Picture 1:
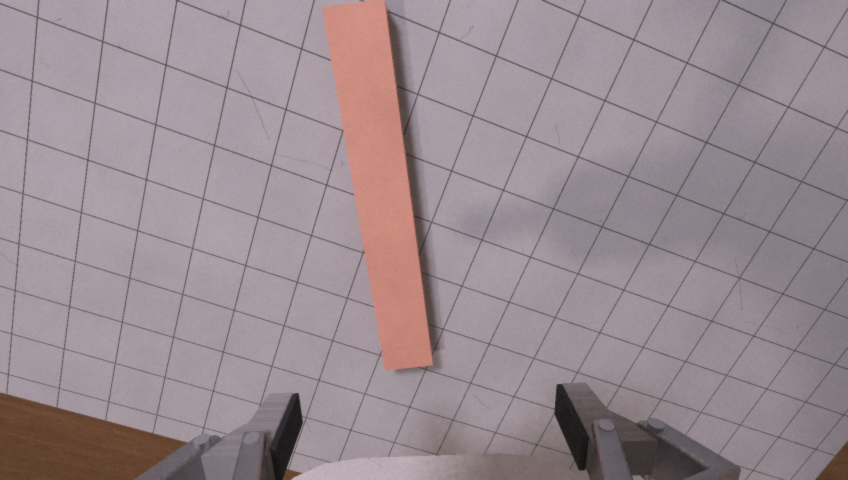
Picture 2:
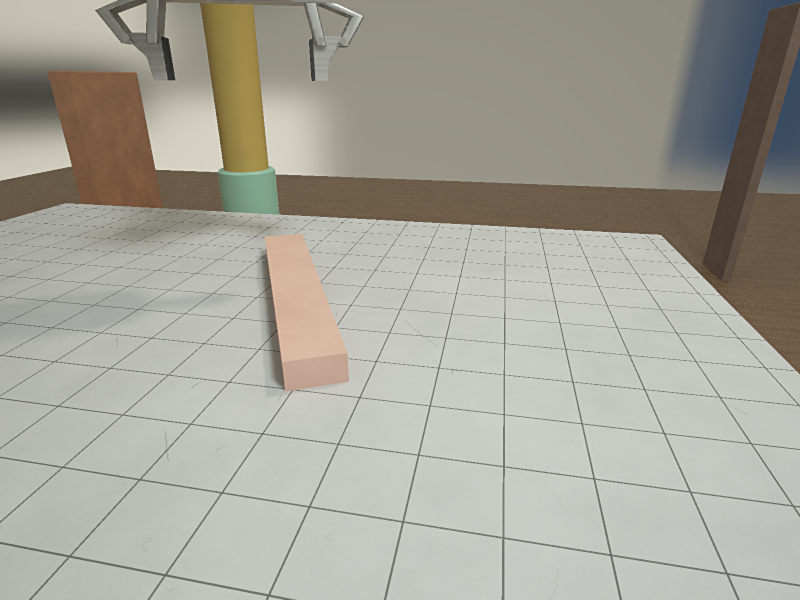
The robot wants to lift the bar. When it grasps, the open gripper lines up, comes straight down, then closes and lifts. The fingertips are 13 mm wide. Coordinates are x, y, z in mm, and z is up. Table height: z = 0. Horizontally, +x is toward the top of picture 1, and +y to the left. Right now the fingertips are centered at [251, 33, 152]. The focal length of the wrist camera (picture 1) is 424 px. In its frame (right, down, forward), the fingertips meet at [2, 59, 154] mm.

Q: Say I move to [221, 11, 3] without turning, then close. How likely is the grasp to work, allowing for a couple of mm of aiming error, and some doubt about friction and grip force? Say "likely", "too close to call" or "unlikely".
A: unlikely

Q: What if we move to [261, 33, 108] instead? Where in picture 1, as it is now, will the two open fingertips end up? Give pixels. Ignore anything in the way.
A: [325, 322] and [526, 316]

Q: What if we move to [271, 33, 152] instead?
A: [296, 359] and [559, 350]

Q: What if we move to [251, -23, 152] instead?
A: [456, 406] and [708, 397]
